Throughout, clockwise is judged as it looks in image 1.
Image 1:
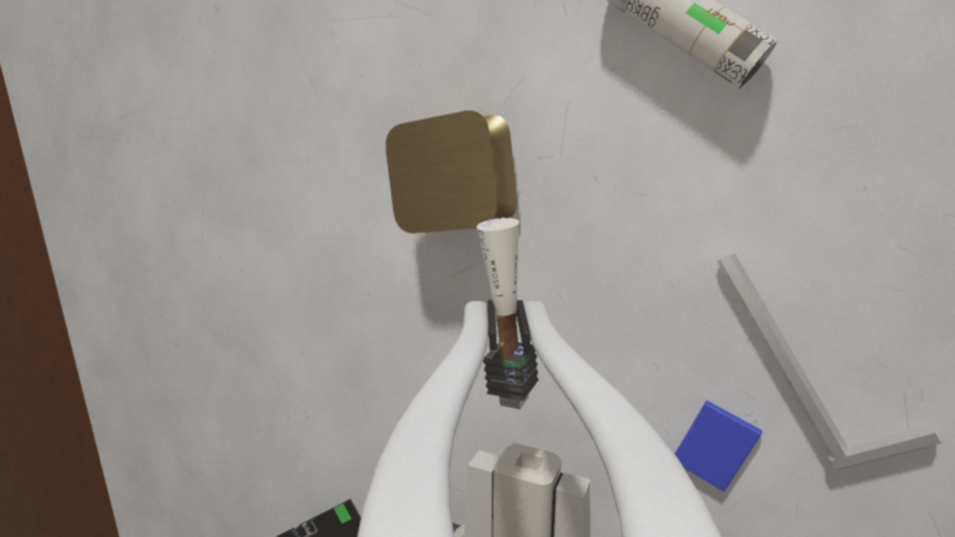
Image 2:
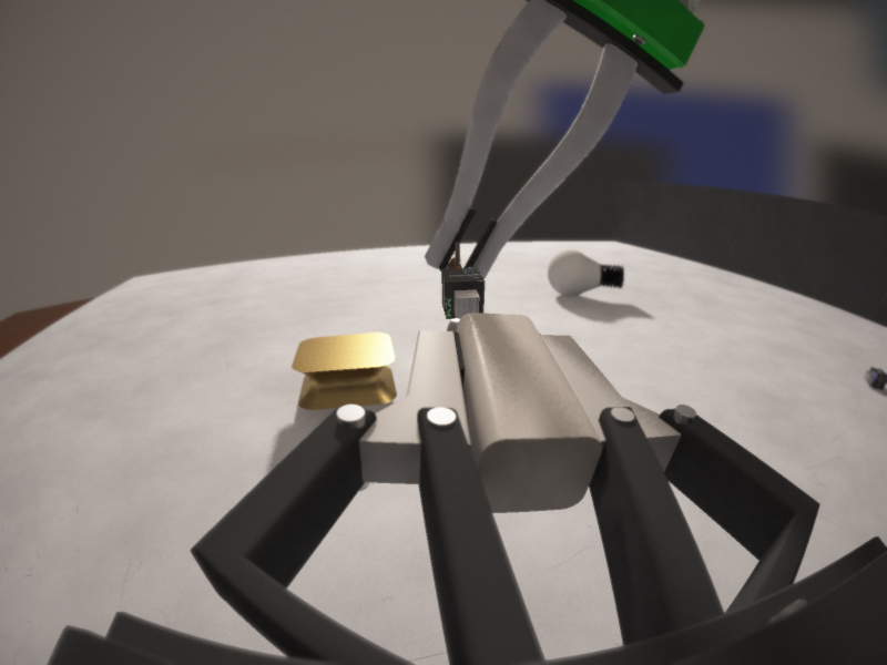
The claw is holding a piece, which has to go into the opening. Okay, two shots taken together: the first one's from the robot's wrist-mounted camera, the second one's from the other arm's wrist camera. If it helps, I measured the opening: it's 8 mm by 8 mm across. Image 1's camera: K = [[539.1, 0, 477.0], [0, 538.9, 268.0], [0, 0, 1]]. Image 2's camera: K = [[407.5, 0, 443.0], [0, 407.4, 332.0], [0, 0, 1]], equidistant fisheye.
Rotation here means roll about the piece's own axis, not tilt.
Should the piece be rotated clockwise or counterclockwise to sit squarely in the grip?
Counterclockwise
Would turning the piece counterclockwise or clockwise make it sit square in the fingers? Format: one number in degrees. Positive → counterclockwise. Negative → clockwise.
28
